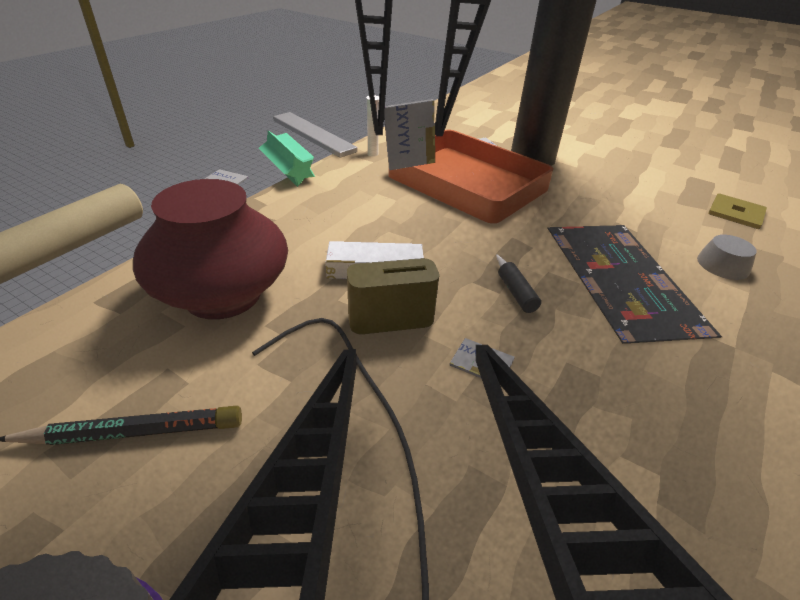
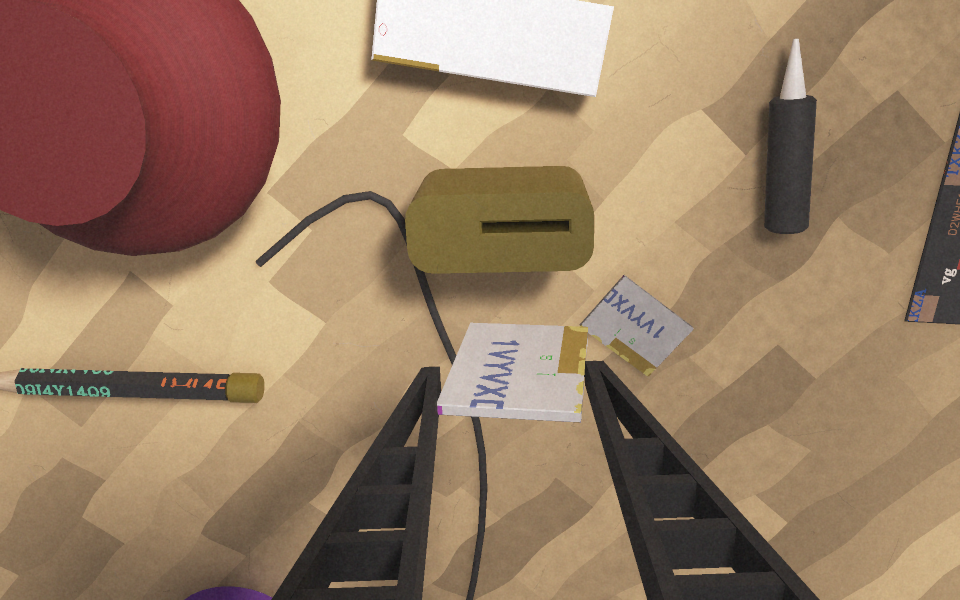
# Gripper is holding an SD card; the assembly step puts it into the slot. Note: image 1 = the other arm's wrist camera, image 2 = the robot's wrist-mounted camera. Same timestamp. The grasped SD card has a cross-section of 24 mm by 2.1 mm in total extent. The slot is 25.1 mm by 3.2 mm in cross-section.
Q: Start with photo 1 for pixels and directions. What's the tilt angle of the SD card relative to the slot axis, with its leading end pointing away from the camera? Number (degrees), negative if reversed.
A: 4
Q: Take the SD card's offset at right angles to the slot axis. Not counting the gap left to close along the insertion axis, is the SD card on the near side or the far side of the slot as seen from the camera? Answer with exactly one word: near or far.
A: near
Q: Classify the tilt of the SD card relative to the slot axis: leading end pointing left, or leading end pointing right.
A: right
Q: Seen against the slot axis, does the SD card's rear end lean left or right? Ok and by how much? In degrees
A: 6° left
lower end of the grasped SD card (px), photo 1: [412, 165]
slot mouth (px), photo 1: [404, 269]
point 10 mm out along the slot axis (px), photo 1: [405, 255]
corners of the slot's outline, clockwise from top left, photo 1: [383, 269], [424, 266], [425, 269], [384, 272]
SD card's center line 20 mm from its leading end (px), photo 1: [410, 128]
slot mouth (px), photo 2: [525, 227]
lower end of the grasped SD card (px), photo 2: [528, 328]
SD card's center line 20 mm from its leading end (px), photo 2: [516, 377]
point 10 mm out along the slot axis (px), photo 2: [525, 237]
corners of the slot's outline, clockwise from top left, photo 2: [481, 223], [569, 221], [569, 232], [481, 233]
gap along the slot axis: 67.3 mm
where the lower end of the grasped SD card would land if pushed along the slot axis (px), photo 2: [525, 234]
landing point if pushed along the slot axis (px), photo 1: [405, 271]
